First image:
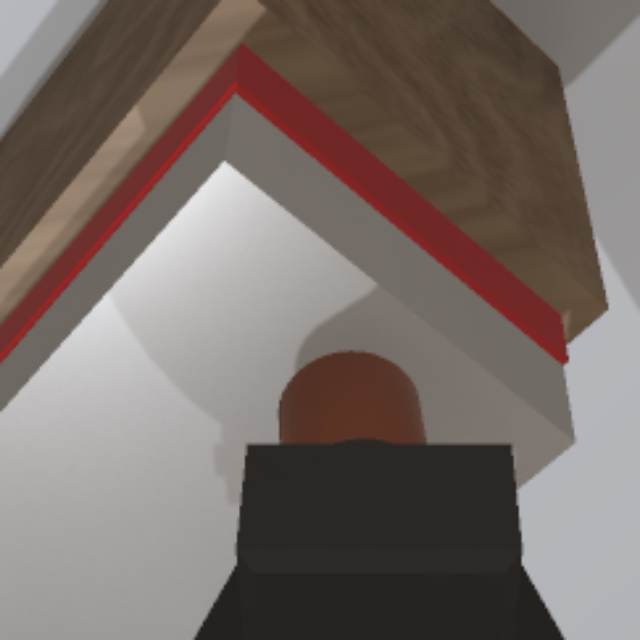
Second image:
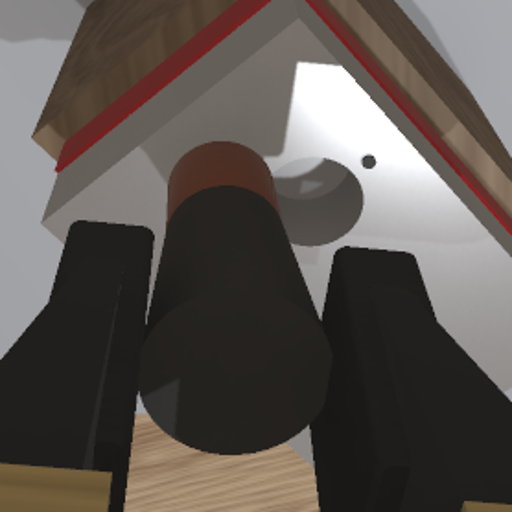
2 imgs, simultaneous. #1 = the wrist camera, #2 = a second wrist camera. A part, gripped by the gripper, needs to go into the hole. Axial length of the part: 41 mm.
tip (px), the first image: x=348, y=407
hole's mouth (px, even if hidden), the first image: x=321, y=487
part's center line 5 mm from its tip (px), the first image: x=352, y=437
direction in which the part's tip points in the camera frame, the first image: [-0.08, -0.70, 0.70]
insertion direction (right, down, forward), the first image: [0.00, -0.69, 0.73]
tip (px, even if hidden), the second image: x=220, y=187
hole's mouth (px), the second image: x=311, y=202
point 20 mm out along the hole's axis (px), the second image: x=326, y=287
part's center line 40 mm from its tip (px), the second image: x=235, y=369
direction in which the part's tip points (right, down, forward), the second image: [-0.05, -0.32, 0.95]
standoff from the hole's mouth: 4.1 mm
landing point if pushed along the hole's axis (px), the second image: x=220, y=173
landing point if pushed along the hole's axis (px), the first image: x=349, y=384

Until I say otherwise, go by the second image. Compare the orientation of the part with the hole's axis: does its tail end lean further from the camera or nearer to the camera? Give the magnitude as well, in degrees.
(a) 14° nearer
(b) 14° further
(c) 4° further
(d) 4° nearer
d

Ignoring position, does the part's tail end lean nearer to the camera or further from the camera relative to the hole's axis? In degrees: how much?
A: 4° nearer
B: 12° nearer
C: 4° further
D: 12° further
A

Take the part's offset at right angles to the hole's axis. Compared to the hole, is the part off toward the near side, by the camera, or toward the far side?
Toward the near side, 6.1 mm.

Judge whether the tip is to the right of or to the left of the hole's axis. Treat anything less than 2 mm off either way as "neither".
left

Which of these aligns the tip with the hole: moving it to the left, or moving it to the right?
right

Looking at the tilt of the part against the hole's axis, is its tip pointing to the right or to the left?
left

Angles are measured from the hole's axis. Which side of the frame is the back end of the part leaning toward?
Right
